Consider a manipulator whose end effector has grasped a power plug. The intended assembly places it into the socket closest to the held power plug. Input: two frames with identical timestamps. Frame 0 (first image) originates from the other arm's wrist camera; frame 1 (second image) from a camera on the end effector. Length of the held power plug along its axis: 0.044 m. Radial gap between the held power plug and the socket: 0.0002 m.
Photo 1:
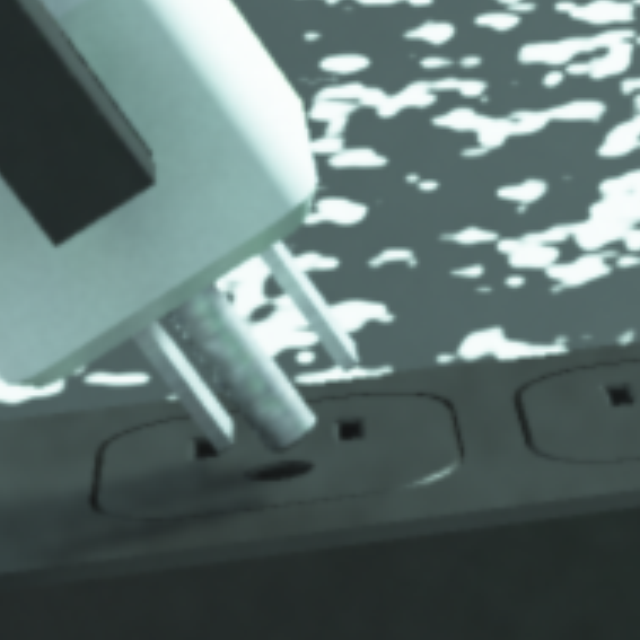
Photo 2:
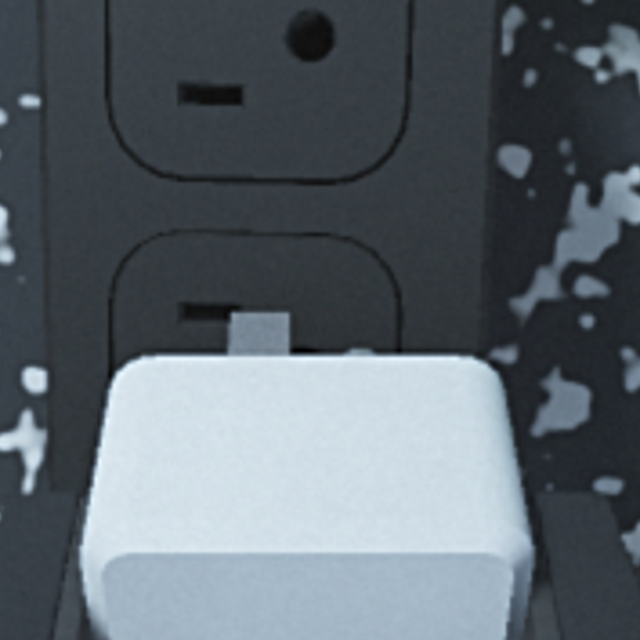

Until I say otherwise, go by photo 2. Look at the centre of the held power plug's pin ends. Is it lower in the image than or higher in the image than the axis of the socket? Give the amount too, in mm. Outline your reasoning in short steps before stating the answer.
Tip at (307, 363), socket at (254, 369)
Gap along the axis ≈ 4.7 mm
Pushed straight in, it lands at (309, 356)
Its miss has a component of 13.7 px toward the top of the picture
Scale that way ≈ 8.56 px/mm
Offset = 13.7 / 8.56 = 1.6 mm
Answer: Higher, 1.6 mm
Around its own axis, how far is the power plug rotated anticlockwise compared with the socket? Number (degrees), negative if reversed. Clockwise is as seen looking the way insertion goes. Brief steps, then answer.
Across its tip, its midline runs from (234, 363) to (380, 363)
Matched to the socket, that would run from (234, 362) to (380, 363)
So it's rolled about 1° anticlockwise
Answer: 1
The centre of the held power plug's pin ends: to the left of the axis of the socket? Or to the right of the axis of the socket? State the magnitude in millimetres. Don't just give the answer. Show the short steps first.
Tip at (307, 363), socket at (254, 369)
Gap along the axis ≈ 4.7 mm
Pushed straight in, it lands at (309, 356)
Its miss has a component of 55.1 px to the right
Scale that way ≈ 8.6 px/mm
Offset = 55.1 / 8.6 = 6.4 mm
Answer: Right, 6.4 mm
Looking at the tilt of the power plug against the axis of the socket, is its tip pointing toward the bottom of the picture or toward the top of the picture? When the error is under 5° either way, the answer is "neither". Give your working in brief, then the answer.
Tip at (307, 363)
30 mm back along its center line: (307, 550)
If it were straight, that would be at (291, 418)
The difference has a component of 140.5 px toward the bottom of the picture
At about 10.47 px/mm, that's 140.5 / 10.47 = 13.4 mm
Its back end leans asin(13.4 / 30) = 27° that way, so its tip points toward the top of the picture
Answer: Up
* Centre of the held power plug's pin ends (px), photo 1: (291, 417)
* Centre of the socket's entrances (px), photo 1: (277, 452)
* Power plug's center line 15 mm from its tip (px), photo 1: (188, 277)
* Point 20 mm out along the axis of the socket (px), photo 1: (244, 230)
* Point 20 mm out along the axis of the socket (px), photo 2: (237, 403)
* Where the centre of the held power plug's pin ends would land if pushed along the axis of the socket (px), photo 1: (299, 469)
